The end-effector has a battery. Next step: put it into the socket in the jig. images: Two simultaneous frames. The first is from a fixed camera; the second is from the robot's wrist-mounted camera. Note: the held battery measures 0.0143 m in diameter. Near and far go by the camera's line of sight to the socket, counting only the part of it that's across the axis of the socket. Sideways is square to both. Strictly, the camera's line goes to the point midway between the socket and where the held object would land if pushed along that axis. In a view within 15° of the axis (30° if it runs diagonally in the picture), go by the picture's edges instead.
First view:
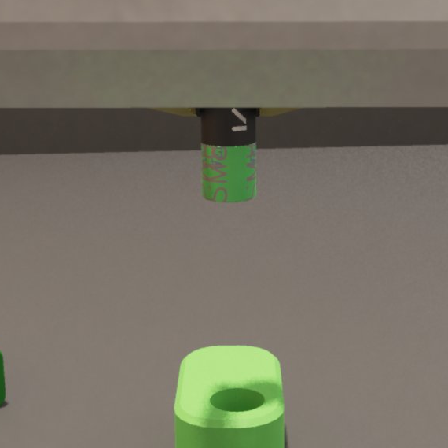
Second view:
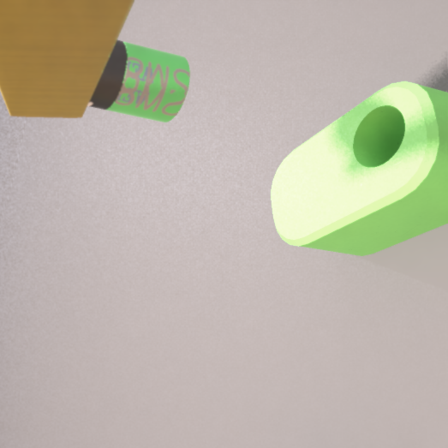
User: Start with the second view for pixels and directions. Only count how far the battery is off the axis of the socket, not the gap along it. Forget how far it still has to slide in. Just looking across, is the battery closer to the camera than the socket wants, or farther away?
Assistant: closer
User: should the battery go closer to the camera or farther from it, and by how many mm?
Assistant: farther from the camera, 3 mm
